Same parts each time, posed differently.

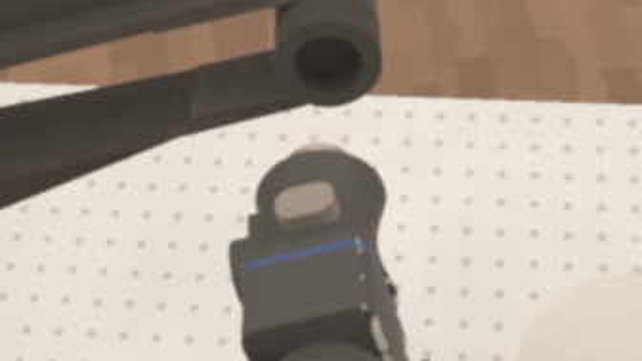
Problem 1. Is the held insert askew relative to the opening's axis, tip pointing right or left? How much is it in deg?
left, 1°
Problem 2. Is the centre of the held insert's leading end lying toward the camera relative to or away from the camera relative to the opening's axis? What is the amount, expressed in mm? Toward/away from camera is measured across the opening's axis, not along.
toward, 0.7 mm
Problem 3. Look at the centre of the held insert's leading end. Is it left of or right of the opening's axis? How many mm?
left, 1.7 mm
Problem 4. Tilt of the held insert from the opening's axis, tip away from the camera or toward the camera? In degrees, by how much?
toward, 3°

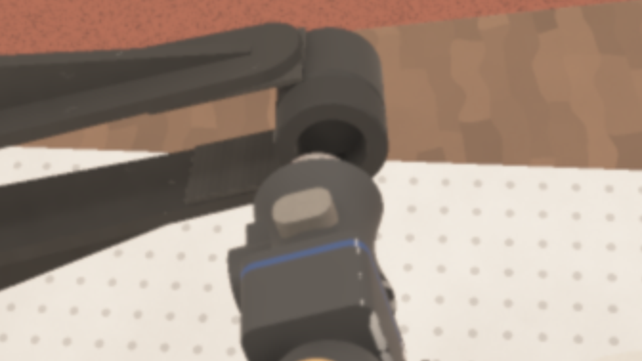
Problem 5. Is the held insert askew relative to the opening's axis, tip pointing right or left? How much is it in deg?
left, 2°
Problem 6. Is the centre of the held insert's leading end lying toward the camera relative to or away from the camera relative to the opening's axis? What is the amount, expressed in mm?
toward, 2.8 mm
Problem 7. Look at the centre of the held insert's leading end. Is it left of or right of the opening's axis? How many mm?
left, 2.4 mm
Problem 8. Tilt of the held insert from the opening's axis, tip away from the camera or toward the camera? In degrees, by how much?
toward, 2°

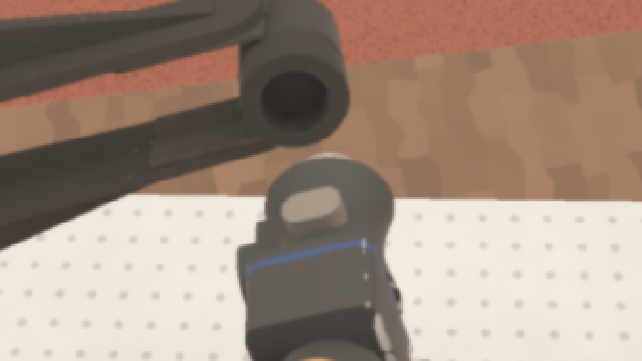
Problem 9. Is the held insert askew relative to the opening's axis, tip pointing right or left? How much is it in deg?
right, 4°
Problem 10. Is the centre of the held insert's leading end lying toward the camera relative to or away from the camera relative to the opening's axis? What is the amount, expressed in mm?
away, 1.8 mm
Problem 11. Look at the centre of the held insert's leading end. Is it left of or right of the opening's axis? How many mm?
right, 3.8 mm
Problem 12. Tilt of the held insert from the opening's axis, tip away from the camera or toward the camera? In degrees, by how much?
toward, 6°

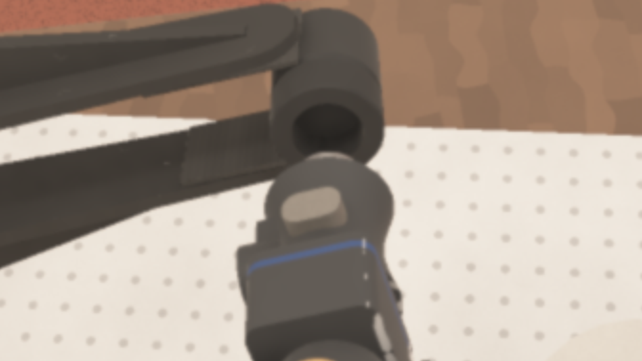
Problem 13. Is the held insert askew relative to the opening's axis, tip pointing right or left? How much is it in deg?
0°
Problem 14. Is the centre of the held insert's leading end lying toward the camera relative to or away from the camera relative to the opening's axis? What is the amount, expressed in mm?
0.0 mm
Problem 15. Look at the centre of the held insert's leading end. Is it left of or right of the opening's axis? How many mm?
0.0 mm
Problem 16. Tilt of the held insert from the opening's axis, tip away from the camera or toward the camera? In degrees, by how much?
0°

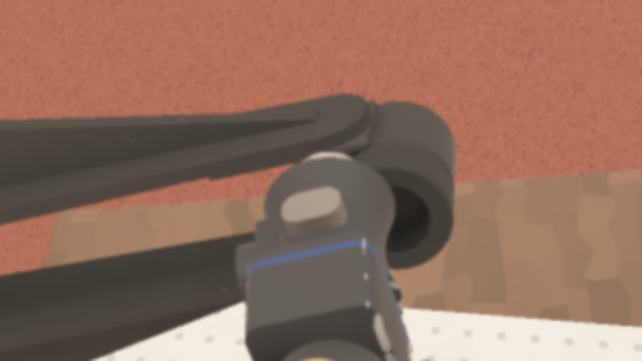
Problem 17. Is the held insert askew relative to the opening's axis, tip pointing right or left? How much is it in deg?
left, 8°
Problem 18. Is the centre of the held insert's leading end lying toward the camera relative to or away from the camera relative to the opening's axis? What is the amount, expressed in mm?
toward, 5.4 mm
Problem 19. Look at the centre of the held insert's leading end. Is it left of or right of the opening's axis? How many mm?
left, 10.3 mm
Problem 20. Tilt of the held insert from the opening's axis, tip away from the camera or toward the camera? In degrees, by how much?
toward, 9°

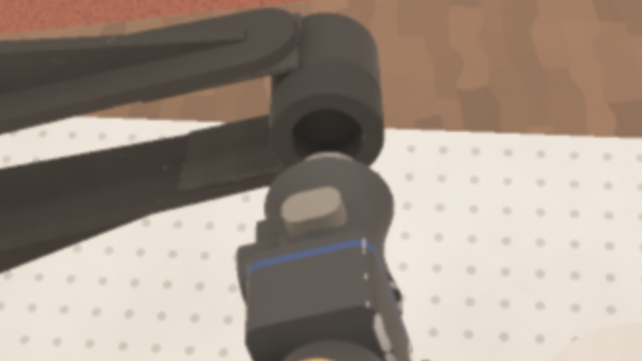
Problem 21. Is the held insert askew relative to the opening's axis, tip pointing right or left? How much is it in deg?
0°
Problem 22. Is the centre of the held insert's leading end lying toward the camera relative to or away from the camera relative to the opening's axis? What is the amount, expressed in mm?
0.0 mm
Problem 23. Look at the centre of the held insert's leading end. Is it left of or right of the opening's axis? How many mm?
right, 0.1 mm
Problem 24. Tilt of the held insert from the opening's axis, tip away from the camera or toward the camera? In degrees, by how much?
0°

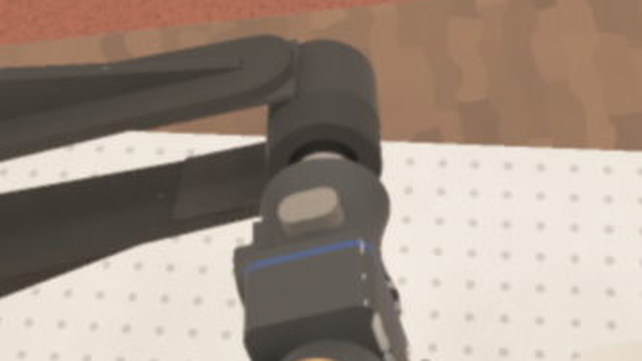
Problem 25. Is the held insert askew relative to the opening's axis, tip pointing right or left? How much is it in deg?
left, 1°
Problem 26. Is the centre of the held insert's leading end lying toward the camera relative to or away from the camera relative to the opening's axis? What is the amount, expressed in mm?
toward, 2.2 mm
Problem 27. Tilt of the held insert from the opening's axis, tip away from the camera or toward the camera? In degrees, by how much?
0°

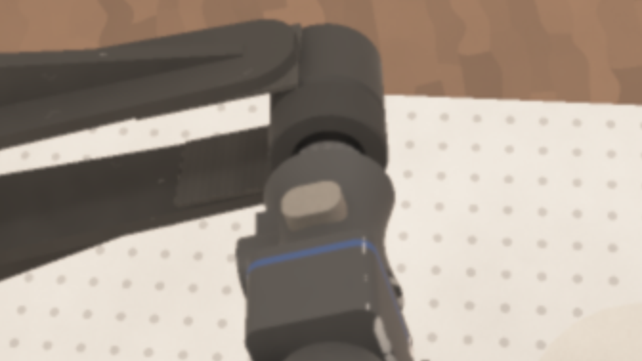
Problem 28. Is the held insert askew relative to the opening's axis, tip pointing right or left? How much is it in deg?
0°
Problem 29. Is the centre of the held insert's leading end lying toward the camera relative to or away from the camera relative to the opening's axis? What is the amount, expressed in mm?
0.0 mm
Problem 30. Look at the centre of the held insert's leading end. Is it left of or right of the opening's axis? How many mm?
0.0 mm
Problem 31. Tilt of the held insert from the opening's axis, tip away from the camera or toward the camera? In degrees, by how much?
0°
